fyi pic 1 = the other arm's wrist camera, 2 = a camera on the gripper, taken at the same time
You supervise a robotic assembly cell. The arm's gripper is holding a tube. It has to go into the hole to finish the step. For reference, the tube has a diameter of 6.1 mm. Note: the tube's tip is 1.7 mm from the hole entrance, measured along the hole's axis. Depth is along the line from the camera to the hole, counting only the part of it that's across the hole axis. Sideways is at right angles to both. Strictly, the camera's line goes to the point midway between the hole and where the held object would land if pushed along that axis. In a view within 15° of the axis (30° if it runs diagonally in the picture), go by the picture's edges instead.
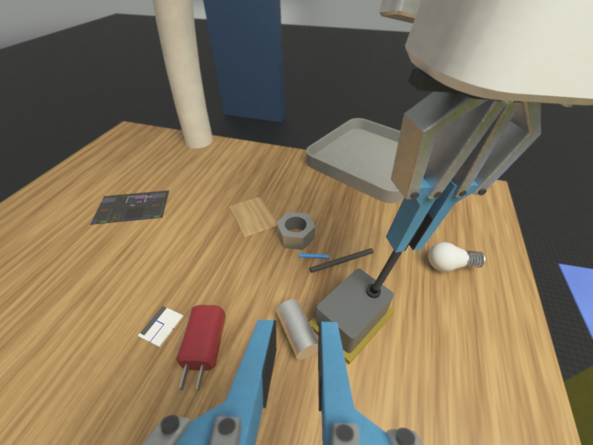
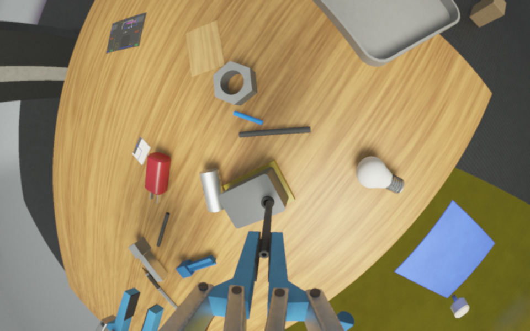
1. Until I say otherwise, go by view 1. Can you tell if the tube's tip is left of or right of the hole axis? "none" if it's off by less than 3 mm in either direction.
none
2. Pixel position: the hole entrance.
(373, 289)
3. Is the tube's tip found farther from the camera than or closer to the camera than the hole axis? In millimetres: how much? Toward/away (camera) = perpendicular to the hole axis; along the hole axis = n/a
2.0 mm farther
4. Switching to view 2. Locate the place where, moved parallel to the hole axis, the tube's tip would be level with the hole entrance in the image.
(269, 202)
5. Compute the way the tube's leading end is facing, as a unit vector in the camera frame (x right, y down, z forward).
[0.06, -0.25, 0.97]
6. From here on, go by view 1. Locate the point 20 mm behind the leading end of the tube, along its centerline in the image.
(384, 273)
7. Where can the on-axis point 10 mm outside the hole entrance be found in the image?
(375, 283)
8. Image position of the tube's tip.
(376, 287)
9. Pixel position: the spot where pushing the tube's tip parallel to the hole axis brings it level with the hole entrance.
(375, 288)
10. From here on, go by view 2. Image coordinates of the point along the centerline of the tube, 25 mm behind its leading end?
(267, 216)
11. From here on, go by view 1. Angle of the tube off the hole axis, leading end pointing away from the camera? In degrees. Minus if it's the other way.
-4.9
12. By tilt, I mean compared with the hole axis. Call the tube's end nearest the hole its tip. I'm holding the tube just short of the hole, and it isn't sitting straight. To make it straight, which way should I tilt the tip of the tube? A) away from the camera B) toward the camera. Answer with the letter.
A
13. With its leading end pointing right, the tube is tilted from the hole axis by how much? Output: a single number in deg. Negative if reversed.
-8.5
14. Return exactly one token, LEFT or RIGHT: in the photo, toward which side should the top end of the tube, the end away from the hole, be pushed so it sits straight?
LEFT
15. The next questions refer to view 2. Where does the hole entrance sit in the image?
(267, 203)
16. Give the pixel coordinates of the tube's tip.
(269, 203)
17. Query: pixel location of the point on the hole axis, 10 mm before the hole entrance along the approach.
(264, 207)
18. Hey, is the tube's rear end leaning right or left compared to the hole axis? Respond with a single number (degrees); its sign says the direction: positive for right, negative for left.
+9.4
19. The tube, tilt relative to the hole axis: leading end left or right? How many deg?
9.4° left
